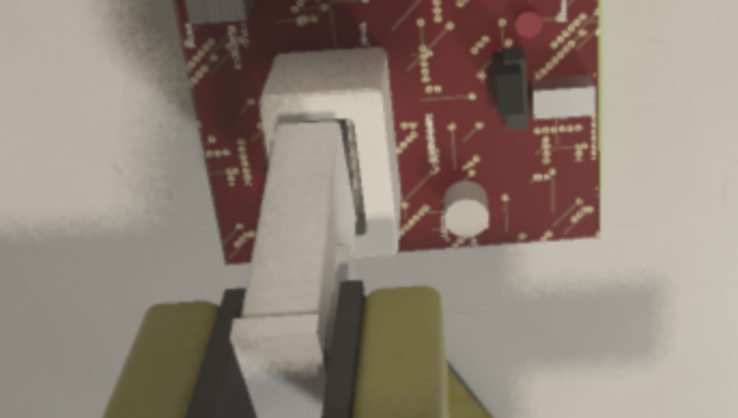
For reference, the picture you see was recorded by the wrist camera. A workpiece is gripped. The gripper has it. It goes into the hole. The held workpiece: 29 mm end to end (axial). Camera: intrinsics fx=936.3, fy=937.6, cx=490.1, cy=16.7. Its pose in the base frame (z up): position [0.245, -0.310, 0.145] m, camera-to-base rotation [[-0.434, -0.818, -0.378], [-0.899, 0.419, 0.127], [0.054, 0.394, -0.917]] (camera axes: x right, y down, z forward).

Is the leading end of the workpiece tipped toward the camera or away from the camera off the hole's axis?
Toward
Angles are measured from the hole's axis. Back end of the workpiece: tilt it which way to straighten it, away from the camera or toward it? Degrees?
Toward the camera, 14°
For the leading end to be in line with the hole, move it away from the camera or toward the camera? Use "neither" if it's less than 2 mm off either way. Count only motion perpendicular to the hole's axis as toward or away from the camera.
Away
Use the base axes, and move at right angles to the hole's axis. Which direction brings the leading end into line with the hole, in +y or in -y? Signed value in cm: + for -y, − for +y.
-0.19
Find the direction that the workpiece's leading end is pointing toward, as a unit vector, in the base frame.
[0.22, -0.11, -0.97]
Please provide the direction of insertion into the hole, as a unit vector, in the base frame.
[0.00, 0.00, -1.00]
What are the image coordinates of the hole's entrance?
(331, 180)
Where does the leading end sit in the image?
(318, 173)
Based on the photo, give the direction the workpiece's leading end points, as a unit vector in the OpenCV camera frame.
[-0.05, -0.61, 0.79]
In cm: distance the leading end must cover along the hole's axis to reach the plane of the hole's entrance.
0.69 cm
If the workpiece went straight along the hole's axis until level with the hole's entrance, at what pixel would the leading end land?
(324, 144)
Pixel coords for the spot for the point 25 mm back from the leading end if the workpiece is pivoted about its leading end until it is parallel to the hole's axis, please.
(289, 310)
